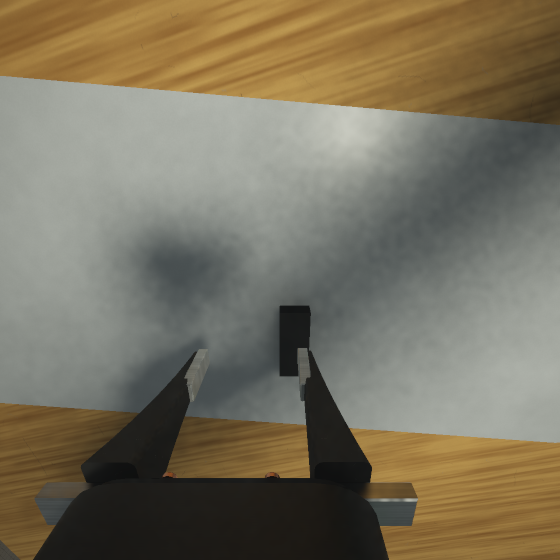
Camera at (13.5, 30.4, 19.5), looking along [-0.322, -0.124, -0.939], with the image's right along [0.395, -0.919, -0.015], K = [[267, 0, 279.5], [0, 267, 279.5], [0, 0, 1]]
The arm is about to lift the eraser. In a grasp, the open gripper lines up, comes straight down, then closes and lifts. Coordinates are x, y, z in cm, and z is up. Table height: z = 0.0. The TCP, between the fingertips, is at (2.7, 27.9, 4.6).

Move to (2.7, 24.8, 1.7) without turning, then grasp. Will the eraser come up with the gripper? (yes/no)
no
